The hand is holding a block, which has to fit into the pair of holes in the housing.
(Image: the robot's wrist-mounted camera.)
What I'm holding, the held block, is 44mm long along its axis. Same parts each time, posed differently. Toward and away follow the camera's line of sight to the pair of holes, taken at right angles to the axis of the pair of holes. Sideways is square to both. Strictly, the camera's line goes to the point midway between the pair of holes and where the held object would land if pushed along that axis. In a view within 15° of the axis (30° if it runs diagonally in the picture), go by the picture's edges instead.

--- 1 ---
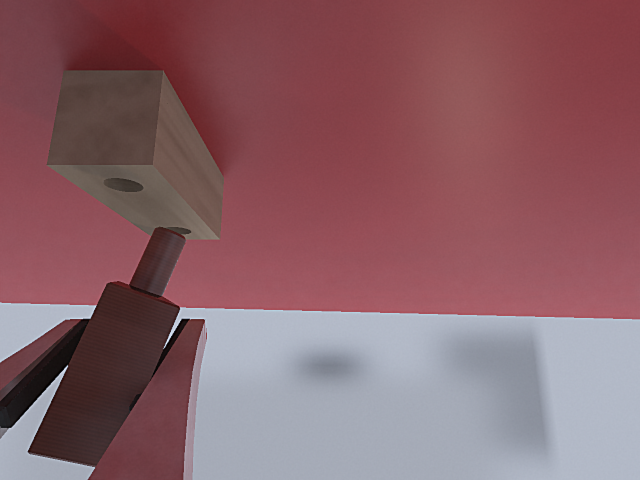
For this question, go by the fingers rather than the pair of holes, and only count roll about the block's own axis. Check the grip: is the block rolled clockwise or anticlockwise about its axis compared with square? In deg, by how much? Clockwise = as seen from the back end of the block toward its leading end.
25° clockwise

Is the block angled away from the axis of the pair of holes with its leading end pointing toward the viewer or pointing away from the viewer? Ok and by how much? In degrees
8° toward
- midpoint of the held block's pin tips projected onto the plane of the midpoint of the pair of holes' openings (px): (168, 219)
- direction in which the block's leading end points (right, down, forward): [0.33, -0.92, 0.23]
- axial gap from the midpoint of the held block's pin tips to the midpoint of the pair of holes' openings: 5.0 mm

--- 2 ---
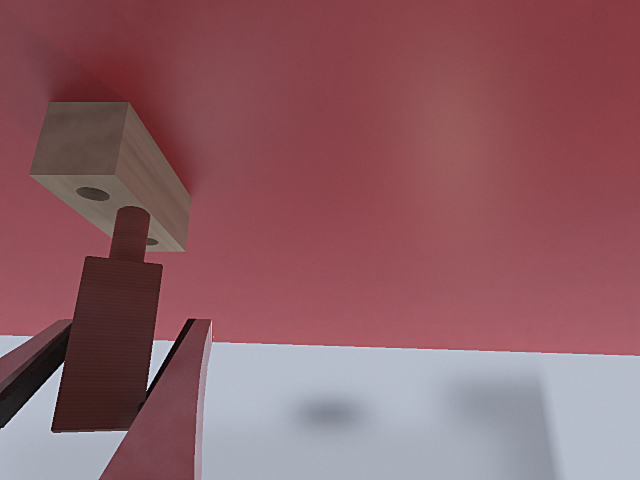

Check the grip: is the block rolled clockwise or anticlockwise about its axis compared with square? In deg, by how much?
25° clockwise

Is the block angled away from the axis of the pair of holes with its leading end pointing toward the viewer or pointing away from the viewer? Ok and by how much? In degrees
0°
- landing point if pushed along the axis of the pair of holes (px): (136, 209)
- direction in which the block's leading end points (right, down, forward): [0.00, -0.94, 0.35]
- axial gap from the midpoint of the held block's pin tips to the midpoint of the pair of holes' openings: 7.3 mm

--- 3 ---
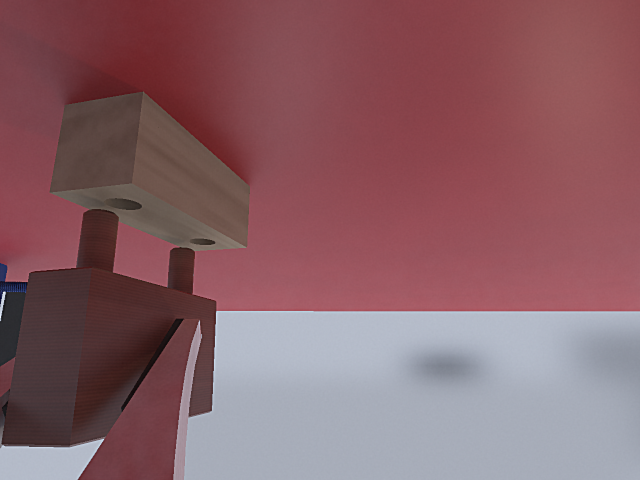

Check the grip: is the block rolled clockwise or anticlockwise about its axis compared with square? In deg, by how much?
13° anticlockwise

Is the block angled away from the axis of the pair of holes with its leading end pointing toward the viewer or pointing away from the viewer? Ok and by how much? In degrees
1° away
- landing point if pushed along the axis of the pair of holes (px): (148, 227)
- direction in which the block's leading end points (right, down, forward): [-0.02, -0.96, 0.27]
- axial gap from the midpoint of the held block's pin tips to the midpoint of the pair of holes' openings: 1.8 mm

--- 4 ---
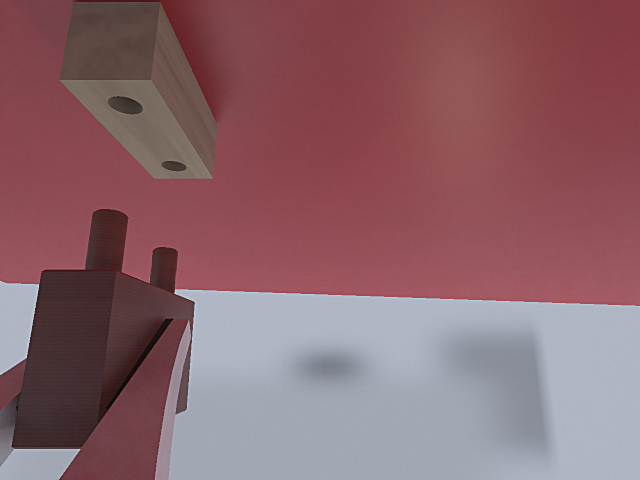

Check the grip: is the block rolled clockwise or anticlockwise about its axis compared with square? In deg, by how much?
0°

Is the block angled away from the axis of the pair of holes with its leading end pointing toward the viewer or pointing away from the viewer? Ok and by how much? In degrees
0°
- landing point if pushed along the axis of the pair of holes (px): (153, 140)
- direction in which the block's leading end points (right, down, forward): [0.00, -0.97, 0.26]
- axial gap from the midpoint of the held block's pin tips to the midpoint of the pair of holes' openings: 25.8 mm
